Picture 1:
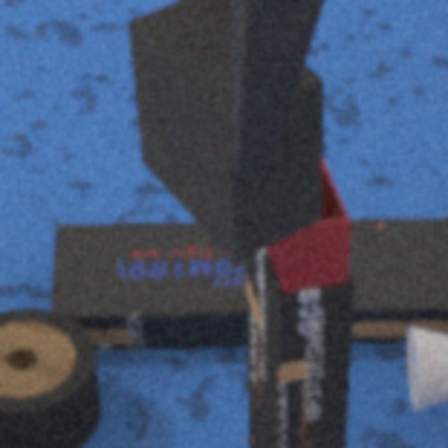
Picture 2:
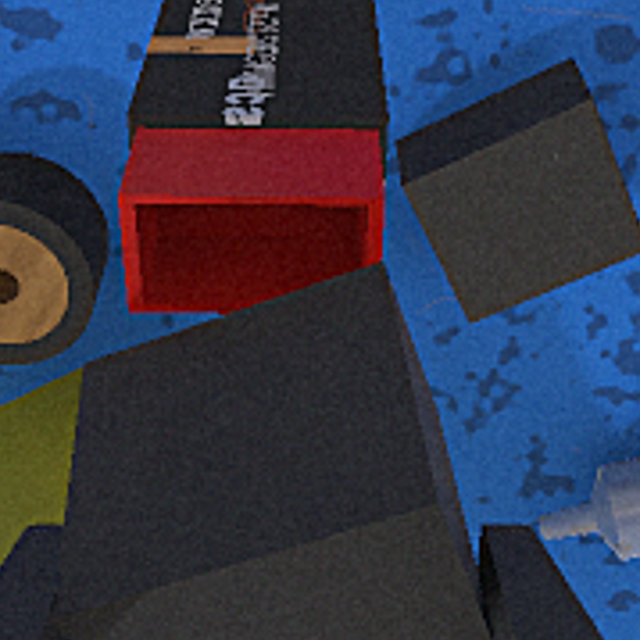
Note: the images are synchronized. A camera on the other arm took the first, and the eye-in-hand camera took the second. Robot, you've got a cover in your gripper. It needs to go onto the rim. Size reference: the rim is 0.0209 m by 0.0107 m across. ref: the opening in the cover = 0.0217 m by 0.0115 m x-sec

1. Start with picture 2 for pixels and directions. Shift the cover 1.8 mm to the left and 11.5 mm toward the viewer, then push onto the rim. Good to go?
Not yet. Swing the cover's back end 4 degrees to the left, pivoting on its leading end. Turn it 20 degrees clockwise, as seen from its back end. Then make that move, and guide it straight on.

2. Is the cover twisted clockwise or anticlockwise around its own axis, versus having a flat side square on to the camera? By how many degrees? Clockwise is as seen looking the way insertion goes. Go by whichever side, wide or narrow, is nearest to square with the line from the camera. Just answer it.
anticlockwise, 18 degrees

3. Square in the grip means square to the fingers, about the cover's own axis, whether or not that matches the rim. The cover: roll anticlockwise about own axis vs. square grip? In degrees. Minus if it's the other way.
+20
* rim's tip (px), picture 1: (300, 183)
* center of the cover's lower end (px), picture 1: (231, 192)
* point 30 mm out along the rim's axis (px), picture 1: (303, 27)
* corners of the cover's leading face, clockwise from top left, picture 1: (142, 164), (226, 125), (321, 221), (235, 265)
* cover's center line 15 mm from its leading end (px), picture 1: (228, 122)
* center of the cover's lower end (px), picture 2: (264, 384)
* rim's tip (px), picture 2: (252, 257)
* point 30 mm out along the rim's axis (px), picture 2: (231, 498)
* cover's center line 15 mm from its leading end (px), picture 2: (273, 502)
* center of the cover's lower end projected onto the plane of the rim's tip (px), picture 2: (265, 375)
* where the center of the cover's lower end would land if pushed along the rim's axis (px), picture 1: (231, 198)
